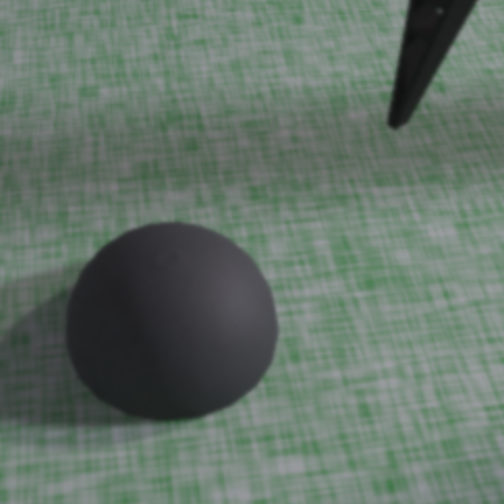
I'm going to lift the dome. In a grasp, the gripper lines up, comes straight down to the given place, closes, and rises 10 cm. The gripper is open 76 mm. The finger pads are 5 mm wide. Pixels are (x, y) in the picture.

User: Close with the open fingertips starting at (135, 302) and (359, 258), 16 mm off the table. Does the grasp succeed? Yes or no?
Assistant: No
